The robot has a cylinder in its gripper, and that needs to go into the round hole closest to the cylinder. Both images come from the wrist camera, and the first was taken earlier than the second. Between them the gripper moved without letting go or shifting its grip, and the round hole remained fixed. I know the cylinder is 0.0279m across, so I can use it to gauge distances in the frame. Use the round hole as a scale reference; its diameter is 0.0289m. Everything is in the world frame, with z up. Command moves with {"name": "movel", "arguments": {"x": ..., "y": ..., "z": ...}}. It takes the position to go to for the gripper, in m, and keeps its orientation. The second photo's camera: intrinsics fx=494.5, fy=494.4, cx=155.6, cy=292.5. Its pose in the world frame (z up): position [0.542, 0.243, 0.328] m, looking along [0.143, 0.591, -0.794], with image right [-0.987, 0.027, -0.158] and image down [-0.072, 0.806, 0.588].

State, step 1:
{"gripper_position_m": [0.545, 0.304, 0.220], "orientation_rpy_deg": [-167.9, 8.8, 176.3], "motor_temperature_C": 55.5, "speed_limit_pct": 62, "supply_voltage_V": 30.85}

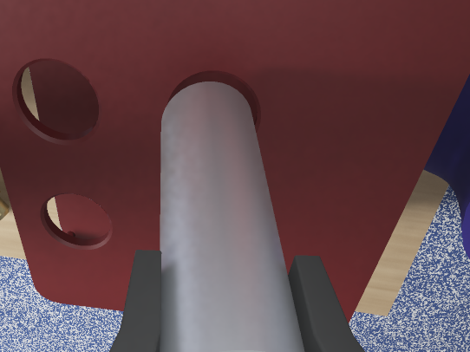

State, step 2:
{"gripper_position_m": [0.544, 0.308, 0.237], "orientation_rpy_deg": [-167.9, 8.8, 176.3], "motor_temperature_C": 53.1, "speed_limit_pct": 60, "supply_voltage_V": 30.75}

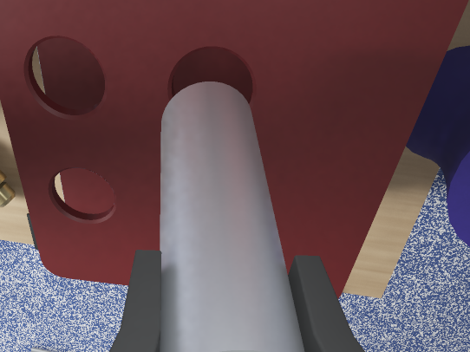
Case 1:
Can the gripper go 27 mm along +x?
{"name": "movel", "arguments": {"x": 0.571, "y": 0.308, "z": 0.237}}
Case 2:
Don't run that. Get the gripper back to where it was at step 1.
{"name": "movel", "arguments": {"x": 0.545, "y": 0.304, "z": 0.220}}
